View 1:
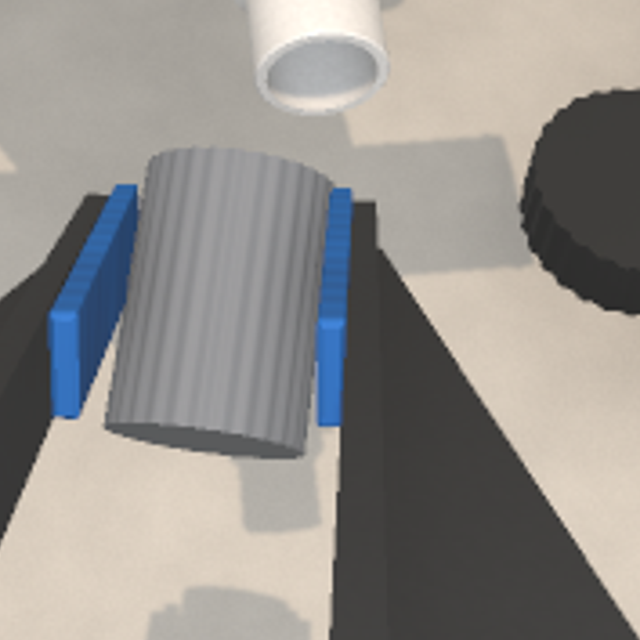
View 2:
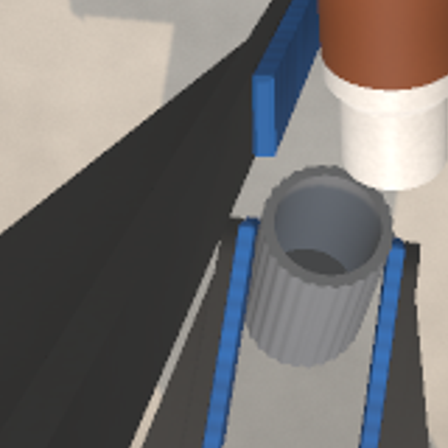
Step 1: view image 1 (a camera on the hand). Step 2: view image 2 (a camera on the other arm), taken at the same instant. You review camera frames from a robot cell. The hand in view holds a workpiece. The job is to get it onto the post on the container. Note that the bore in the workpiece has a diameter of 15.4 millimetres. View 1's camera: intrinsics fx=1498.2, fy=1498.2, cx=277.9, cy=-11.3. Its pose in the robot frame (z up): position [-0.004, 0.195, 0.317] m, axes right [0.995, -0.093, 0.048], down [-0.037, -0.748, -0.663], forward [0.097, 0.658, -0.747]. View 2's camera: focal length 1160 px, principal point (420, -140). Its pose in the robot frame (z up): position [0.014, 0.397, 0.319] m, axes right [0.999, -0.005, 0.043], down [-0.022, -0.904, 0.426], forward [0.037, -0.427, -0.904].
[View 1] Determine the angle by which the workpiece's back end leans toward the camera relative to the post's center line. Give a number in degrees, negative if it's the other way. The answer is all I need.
-17
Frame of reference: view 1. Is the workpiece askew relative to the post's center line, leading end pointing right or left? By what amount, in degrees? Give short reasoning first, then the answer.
Leading end at (241, 177)
20 mm back along its center line: (212, 379)
If it were straight, that would be at (258, 359)
The difference has a component of 50.1 px left
At about 10.7 px/mm, that's 50.1 / 10.7 = 4.7 mm
Its back end leans asin(4.7 / 20) = 14° that way, so its leading end points right
Final answer: 14° right
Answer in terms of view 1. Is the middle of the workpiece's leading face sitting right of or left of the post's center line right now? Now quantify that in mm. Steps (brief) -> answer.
Leading end at (241, 177), post at (322, 76)
Gap along the axis ≈ 12.1 mm
Pushed straight on, it lands at (232, 82)
Its miss has a component of 89.9 px left
Scale that way ≈ 9.43 px/mm
Offset = 89.9 / 9.43 = 9.5 mm
Final answer: 9.5 mm left
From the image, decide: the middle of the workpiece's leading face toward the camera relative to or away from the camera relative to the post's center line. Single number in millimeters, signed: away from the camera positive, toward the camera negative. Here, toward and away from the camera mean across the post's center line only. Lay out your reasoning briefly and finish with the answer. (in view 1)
View 1: leading end at (241, 177), post at (322, 76)
View 2: leading end at (328, 223), post at (394, 155)
Let g be the gap along the axis, d the offset away from view 1's camera, and s the offset to the right in view 1
s ≈ -9.5 mm
In view 1 it looks 9.0 mm out along the axis: 0.79 g + 0.61 d + 0.02 s = 9.0
In view 2 it looks 9.2 mm out along the axis: 0.77 g - 0.63 d + 0.07 s = 9.2
Solving: g = 12.2 mm, d = -0.7 mm
Final answer: -0.7
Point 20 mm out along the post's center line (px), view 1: (345, 237)
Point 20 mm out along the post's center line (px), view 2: (396, 265)
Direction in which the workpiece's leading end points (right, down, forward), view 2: [0.21, -0.71, -0.67]
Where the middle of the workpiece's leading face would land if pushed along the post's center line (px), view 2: (325, 155)
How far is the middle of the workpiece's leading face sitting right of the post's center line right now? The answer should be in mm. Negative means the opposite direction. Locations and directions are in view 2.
-9.5
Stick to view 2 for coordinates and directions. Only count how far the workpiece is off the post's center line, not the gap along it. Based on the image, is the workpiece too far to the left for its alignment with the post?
Yes
